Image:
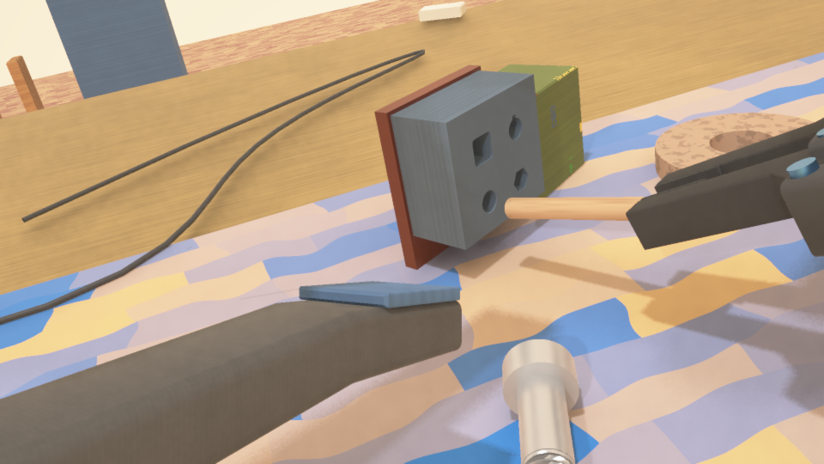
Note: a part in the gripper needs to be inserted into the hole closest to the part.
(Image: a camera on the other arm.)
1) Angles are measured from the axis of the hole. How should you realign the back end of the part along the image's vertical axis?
Tilt it down
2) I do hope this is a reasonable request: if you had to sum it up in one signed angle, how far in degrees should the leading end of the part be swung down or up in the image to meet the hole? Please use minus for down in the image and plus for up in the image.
+9°
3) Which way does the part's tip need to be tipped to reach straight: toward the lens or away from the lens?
Toward the lens, by 6°.
